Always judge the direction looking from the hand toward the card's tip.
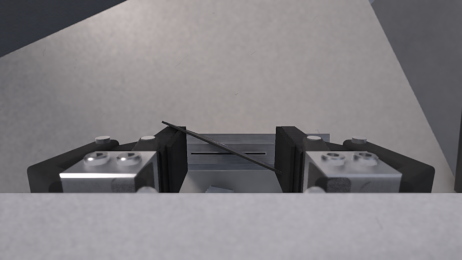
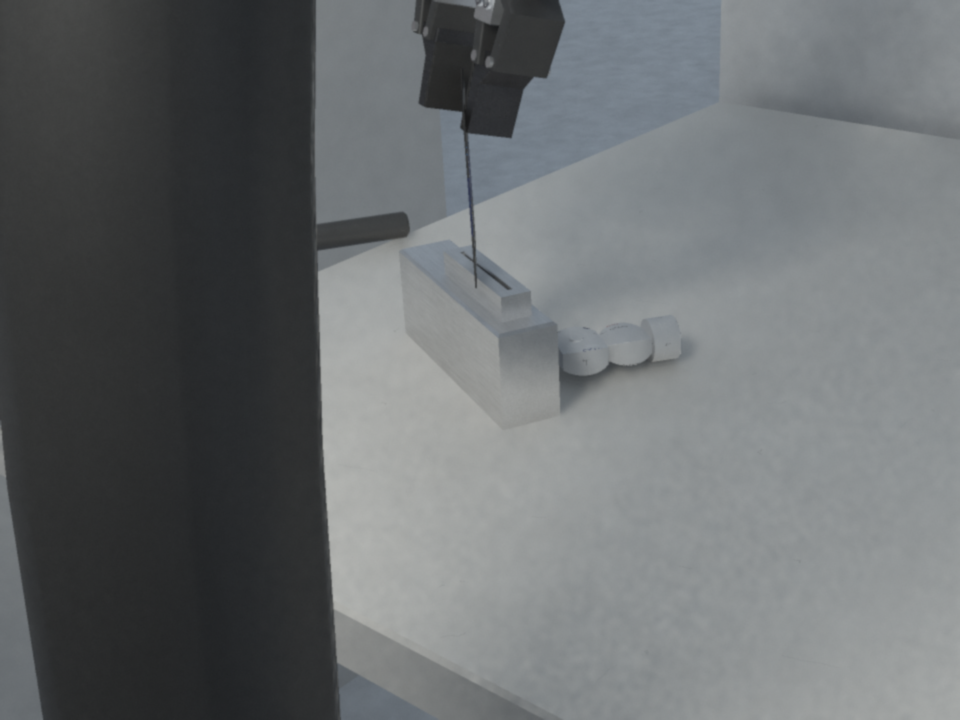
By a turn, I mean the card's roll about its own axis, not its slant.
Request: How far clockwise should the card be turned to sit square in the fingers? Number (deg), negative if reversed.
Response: -23
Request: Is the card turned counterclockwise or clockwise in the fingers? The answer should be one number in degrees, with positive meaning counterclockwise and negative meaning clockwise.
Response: -23
